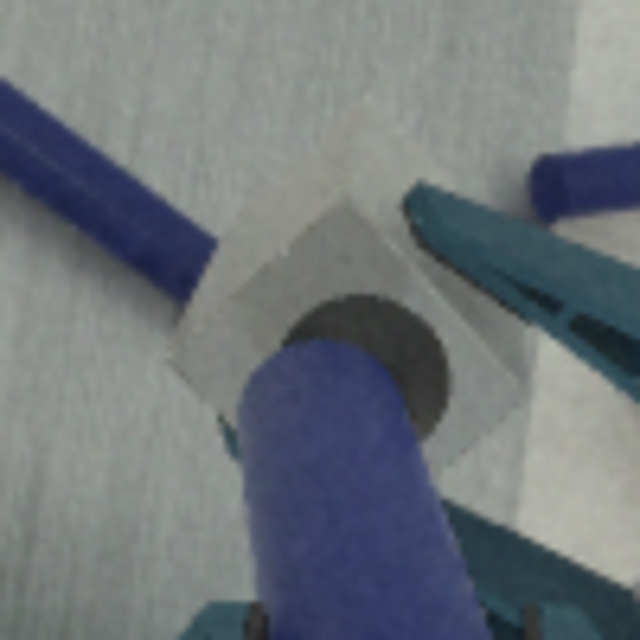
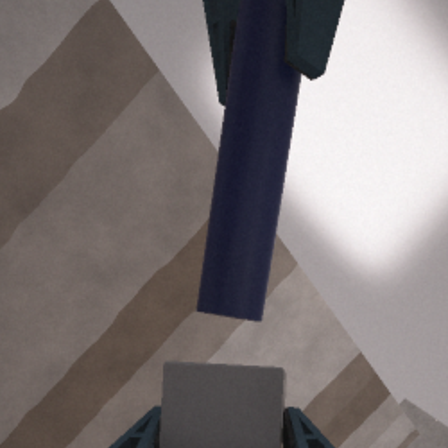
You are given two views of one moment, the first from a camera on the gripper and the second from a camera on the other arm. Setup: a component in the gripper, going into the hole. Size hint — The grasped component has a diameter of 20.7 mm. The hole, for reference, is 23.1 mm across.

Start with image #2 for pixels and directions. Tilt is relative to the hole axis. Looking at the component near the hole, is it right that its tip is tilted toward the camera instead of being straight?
No

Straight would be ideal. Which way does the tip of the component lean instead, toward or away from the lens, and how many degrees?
Away from the lens, 6.7°

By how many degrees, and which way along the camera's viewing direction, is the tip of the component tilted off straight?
6.7° away from the camera

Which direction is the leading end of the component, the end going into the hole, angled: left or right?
left

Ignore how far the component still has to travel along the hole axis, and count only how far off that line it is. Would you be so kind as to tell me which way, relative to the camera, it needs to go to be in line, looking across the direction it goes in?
Toward the camera

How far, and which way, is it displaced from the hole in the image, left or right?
3 mm left
